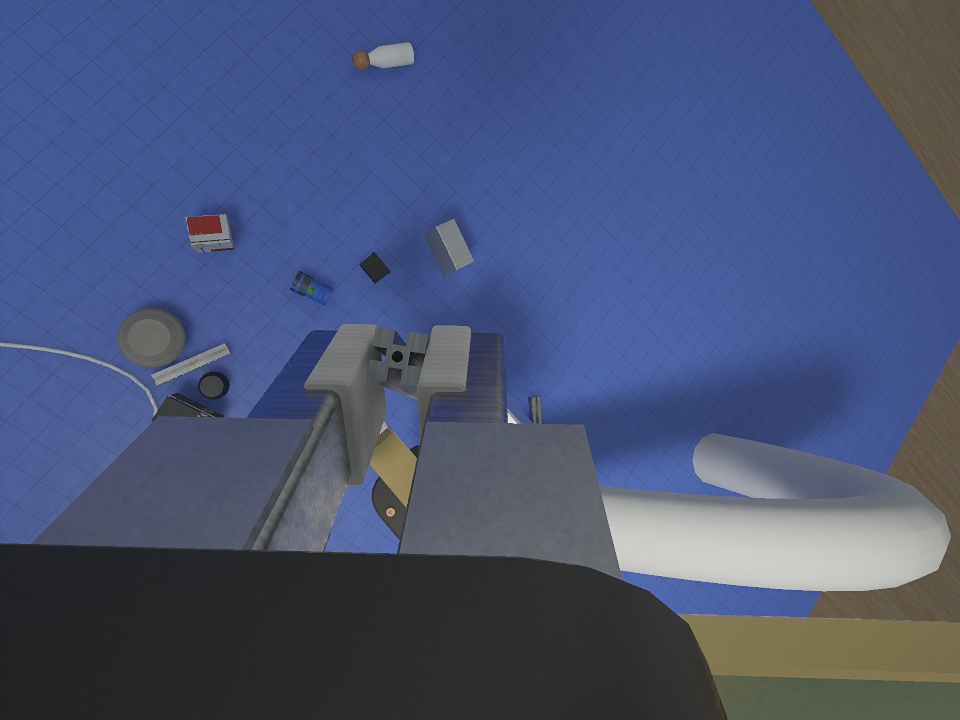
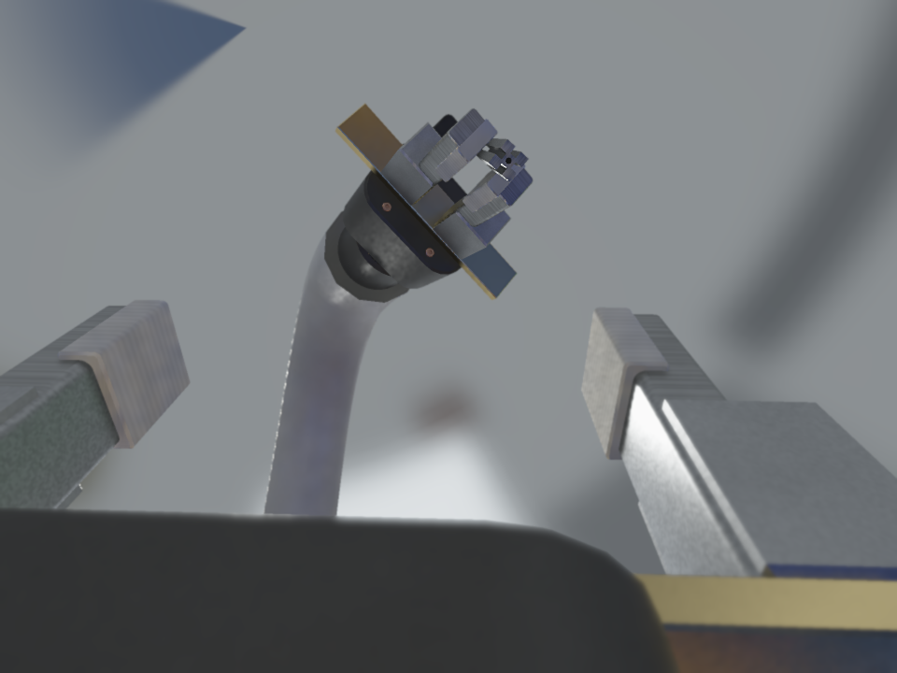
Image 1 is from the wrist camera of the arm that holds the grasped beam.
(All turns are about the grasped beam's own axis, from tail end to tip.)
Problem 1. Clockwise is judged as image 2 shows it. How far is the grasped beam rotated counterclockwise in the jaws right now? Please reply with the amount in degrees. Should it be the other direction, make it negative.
7.3
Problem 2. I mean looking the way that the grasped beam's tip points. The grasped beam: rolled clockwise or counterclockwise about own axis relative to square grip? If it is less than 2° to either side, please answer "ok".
Clockwise
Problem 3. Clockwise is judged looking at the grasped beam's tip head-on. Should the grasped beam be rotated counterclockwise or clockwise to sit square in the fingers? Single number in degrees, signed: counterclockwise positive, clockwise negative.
-7.3
